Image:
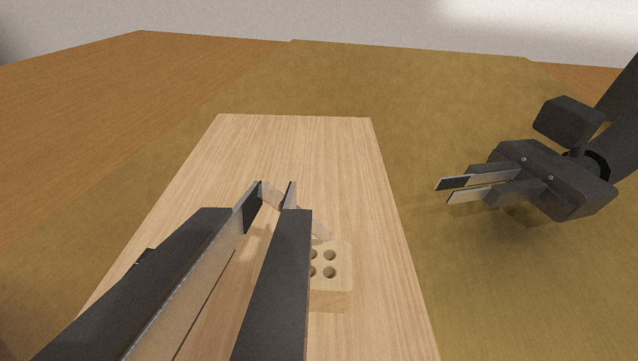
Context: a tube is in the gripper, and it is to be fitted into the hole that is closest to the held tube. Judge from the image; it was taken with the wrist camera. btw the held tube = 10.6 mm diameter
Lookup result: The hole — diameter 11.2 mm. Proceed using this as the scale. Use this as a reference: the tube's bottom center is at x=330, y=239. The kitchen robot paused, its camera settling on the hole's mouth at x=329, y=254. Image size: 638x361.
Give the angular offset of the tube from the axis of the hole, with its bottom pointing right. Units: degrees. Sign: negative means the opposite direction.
27
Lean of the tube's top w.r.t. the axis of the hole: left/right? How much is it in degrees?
27 deg left
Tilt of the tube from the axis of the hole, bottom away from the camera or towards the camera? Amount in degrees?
19 deg away
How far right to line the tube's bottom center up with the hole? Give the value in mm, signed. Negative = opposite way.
0.5
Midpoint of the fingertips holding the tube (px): x=276, y=192
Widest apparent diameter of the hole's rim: 12 px
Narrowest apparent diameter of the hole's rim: 11 px
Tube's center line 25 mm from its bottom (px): x=316, y=228
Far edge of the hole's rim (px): x=330, y=249
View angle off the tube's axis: 32 deg
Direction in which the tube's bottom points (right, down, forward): [0.47, 0.49, 0.74]
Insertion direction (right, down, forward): [-0.02, 0.76, 0.65]
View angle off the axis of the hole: 33 deg
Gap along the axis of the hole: 23.2 mm
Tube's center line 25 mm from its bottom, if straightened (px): x=332, y=219
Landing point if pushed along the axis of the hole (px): x=329, y=254
